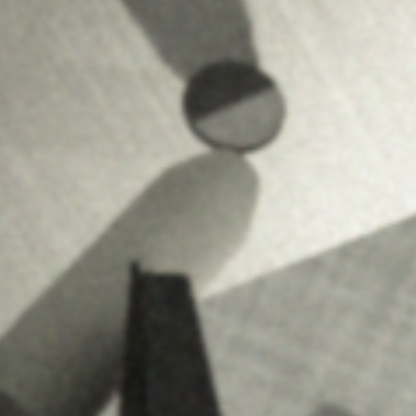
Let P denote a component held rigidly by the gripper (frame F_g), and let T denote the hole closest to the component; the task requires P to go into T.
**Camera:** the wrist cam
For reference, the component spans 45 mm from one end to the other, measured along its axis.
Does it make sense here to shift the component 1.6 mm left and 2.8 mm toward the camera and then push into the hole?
No. Swing the component's rear end 16° right and 6° toward the camera, pivoting on its tip. Then make that move, and push it straight in.

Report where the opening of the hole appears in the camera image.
[233, 108]

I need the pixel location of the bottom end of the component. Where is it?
[228, 179]

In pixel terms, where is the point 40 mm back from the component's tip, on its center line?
[24, 404]

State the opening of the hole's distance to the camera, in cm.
17.7 cm

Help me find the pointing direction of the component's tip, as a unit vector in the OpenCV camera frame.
[0.49, -0.41, 0.77]

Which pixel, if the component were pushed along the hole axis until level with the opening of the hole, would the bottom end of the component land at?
[241, 134]
